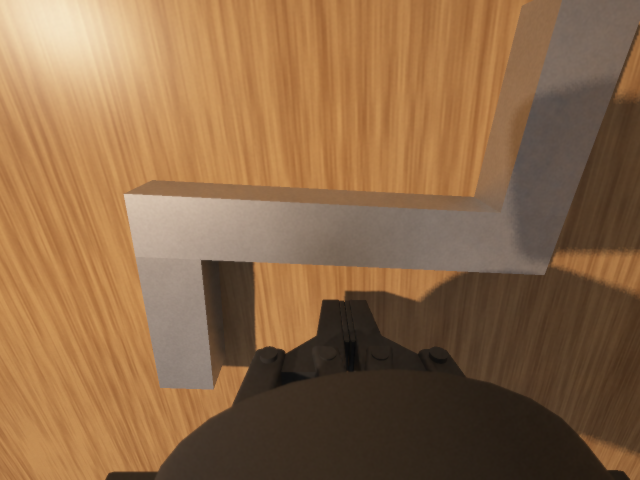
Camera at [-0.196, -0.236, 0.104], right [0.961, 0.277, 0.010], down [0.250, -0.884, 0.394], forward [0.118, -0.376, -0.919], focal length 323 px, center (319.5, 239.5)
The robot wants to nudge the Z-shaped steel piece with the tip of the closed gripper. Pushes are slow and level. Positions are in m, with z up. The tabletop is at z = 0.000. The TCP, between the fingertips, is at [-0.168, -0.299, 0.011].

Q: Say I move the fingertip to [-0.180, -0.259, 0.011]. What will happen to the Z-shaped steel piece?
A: It slides along with almost no turn.
